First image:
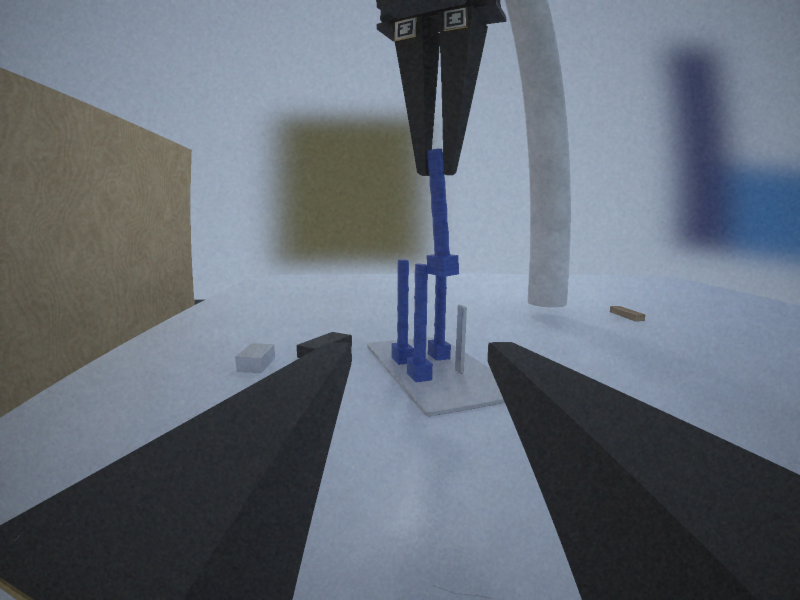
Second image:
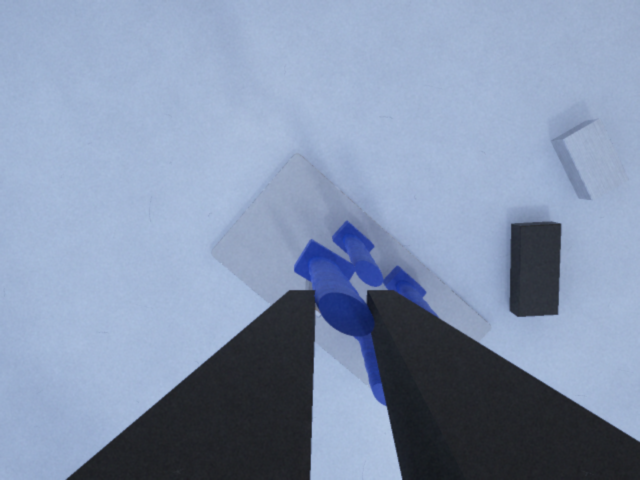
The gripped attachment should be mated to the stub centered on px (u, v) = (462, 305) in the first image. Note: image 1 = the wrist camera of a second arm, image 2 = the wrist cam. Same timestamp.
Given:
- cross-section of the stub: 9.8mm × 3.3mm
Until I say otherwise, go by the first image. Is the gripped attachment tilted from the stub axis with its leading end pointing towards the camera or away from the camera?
away
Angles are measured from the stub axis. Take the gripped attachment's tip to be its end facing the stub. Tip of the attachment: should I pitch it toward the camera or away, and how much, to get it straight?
Toward, 4°
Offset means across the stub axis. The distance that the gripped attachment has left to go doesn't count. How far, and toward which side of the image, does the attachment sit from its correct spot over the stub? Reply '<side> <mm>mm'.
left 14.2mm
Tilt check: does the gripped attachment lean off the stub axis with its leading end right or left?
right
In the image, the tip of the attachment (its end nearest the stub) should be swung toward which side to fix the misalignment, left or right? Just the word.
left
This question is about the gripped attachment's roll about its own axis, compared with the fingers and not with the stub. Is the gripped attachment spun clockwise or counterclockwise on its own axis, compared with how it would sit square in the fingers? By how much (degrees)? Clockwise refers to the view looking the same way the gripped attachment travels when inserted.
clockwise, 32°
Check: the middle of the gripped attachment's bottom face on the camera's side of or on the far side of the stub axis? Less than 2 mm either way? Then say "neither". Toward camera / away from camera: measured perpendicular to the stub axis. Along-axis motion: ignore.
camera's side
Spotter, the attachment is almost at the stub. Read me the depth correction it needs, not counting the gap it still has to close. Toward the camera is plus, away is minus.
-23.4 mm
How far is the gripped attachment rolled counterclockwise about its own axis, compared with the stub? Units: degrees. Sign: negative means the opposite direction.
10
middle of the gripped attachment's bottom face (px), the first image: (443, 273)
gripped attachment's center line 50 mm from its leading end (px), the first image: (438, 199)
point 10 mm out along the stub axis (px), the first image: (462, 292)
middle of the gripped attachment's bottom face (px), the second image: (323, 265)
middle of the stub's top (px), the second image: (313, 310)
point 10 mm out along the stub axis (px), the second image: (313, 317)
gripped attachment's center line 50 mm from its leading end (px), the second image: (333, 287)
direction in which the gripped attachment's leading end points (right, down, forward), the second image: [-0.05, -0.07, 1.00]
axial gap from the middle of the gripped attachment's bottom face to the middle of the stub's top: 25.7 mm
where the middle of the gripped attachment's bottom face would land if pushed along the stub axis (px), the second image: (322, 253)
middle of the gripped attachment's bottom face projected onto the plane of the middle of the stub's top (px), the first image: (442, 311)
